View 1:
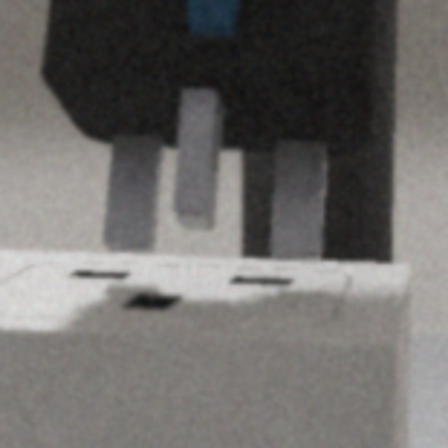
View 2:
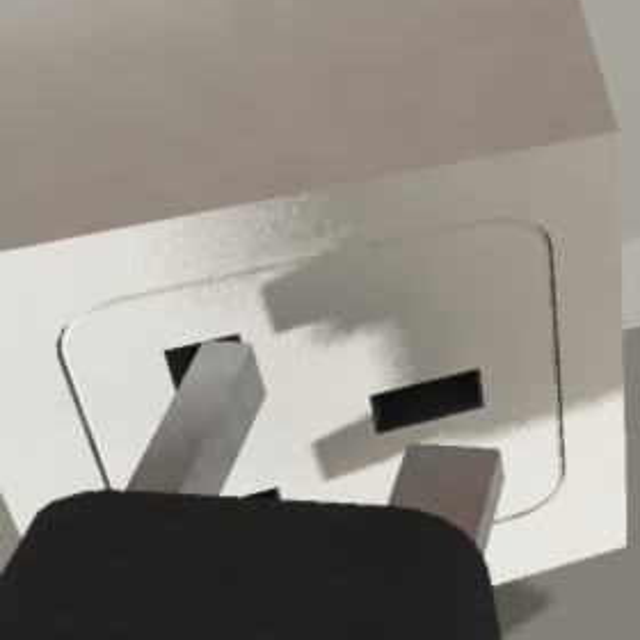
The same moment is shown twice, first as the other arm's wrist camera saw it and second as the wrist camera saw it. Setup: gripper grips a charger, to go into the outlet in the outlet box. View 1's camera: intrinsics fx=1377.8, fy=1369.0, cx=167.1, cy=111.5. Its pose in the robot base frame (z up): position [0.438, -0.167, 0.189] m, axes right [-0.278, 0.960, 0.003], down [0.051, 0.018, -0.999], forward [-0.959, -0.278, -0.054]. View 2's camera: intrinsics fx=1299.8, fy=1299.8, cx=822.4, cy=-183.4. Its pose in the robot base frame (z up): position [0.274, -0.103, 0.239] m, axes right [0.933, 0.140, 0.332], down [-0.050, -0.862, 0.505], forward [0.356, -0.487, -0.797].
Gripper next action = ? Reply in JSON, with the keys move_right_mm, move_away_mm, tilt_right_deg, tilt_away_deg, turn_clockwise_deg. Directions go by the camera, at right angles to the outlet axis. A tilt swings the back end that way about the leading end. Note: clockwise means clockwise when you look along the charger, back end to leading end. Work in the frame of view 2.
{"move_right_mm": -2.2, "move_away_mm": 5.3, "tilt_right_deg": 22, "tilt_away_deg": -1, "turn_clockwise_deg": 2}
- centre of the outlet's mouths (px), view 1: (165, 290)
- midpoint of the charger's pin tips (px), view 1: (201, 237)
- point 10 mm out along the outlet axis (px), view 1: (165, 212)
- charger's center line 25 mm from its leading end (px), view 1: (216, 50)
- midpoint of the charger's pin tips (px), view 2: (371, 451)
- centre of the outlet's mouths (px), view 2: (343, 422)
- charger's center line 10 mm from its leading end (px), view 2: (329, 568)
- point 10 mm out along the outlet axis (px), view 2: (348, 524)
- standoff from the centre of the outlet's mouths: 7.3 mm
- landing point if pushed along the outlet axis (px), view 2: (367, 380)
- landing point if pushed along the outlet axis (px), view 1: (201, 296)
